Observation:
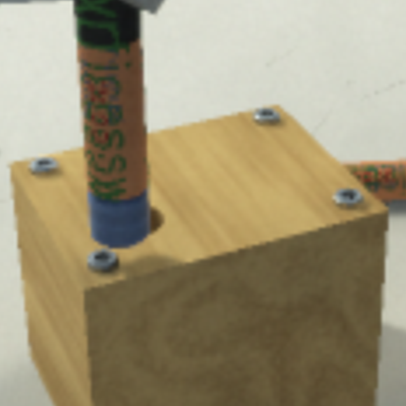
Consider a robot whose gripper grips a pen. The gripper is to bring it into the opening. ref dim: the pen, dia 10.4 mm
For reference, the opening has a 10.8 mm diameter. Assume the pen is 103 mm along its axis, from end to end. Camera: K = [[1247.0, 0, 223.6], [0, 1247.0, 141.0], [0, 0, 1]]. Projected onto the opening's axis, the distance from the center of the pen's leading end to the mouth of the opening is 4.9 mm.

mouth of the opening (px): (135,220)
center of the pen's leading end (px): (120,235)
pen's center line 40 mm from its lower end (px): (108,22)
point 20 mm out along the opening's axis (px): (129,124)
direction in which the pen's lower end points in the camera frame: [0.01, 0.87, 0.49]
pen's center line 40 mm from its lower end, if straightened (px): (108,22)
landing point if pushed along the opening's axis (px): (122,258)
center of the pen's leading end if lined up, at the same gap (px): (133,197)
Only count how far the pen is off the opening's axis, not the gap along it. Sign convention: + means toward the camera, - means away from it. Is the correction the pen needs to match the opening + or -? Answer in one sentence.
The correction is -.
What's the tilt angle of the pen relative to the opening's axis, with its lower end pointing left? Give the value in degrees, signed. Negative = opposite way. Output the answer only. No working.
0
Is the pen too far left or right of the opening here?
left
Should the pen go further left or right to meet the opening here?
right
